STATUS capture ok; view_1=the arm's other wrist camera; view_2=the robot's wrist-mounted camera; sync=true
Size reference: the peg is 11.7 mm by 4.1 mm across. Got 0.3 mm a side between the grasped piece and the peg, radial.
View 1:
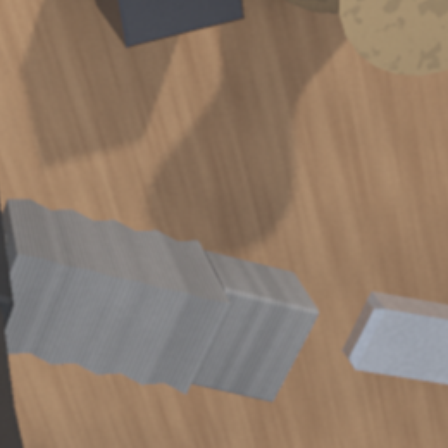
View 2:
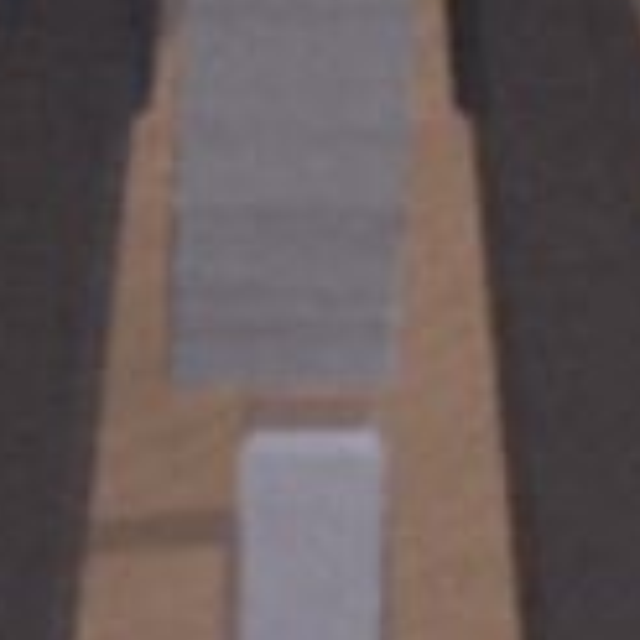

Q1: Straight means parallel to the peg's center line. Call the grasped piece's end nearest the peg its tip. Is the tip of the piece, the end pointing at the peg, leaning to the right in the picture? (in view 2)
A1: No
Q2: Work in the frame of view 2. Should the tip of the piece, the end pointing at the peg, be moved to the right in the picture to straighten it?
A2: Yes
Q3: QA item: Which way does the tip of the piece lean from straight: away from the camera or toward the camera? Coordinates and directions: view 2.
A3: The tip leans 4° toward the camera.
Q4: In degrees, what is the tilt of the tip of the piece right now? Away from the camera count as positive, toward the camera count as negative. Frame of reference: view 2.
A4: -4°
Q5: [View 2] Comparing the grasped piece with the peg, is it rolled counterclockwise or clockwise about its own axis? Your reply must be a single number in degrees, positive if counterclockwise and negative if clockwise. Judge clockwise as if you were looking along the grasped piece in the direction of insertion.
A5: 0
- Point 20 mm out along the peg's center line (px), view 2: (314, 249)
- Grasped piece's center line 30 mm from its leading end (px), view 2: (293, 30)
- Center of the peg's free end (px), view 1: (357, 329)
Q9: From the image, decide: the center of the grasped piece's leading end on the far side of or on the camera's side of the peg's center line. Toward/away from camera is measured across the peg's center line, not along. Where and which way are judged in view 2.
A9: Camera's side
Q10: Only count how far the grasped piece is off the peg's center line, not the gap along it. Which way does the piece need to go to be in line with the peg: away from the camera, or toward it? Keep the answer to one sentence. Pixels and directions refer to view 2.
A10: It needs to go away from the camera.
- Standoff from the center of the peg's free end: 12 mm
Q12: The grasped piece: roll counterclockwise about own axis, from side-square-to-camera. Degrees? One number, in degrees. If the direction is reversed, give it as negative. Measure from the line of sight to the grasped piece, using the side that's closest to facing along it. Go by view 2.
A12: 1
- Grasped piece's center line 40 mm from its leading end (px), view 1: (36, 278)
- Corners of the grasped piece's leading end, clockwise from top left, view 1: (294, 270), (321, 312), (273, 404), (250, 358)
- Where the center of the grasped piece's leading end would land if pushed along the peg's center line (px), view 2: (280, 433)
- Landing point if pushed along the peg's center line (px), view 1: (355, 348)
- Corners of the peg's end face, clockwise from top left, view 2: (253, 406), (371, 405), (371, 430), (252, 431)
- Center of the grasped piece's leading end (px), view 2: (280, 330)
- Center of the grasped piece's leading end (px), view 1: (283, 336)
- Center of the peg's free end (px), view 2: (312, 418)
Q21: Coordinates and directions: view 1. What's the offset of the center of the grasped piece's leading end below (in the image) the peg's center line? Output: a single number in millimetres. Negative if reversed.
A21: 3
